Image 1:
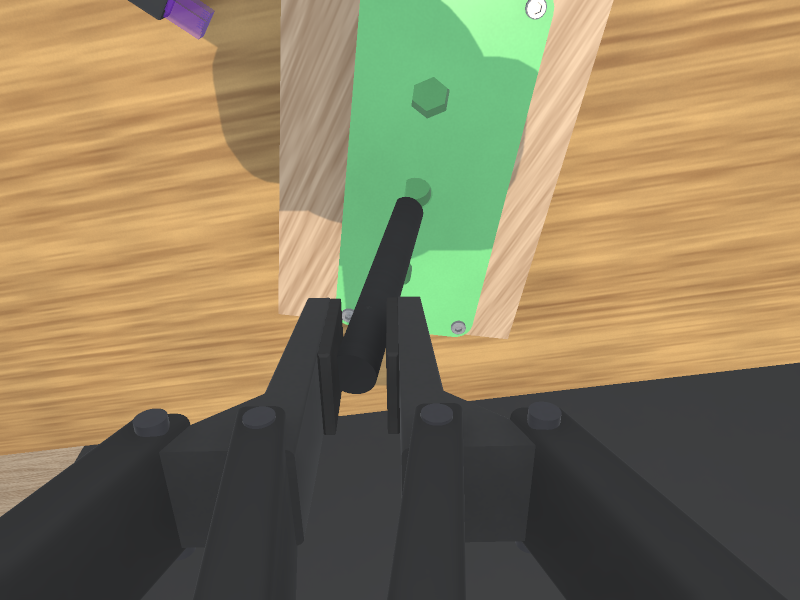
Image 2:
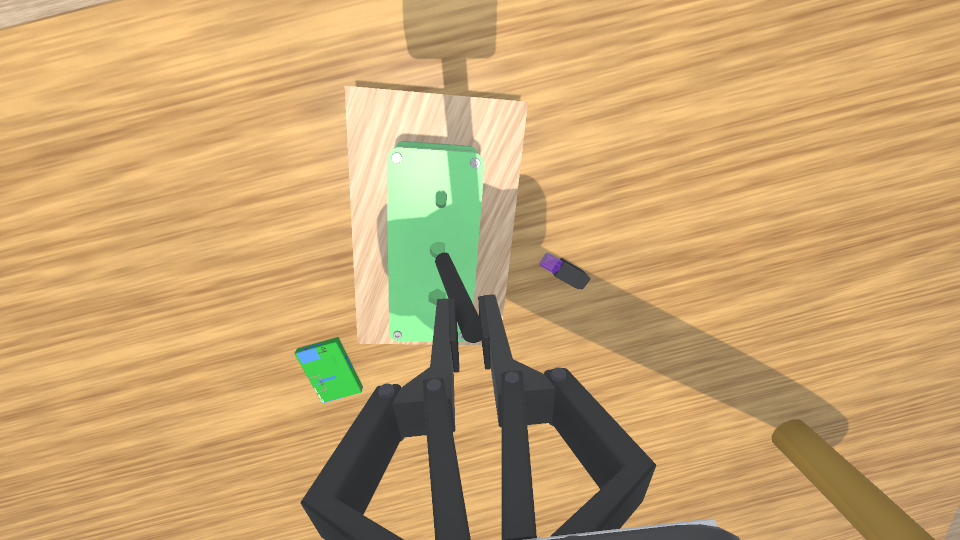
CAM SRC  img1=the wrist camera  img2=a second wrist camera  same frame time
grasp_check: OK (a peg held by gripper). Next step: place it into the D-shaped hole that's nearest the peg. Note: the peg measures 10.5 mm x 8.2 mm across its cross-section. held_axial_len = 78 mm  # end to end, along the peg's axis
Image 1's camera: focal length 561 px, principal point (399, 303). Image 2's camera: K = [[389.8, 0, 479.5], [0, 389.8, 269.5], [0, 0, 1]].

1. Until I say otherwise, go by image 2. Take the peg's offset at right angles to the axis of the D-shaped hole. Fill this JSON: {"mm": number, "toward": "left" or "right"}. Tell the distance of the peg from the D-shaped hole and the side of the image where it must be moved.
{"mm": 3, "toward": "left"}

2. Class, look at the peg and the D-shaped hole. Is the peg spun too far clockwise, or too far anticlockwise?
anticlockwise

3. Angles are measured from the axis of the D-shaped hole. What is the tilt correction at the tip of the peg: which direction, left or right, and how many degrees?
Right, 8.4°

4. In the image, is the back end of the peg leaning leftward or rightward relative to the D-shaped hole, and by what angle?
Rightward, 8.4°
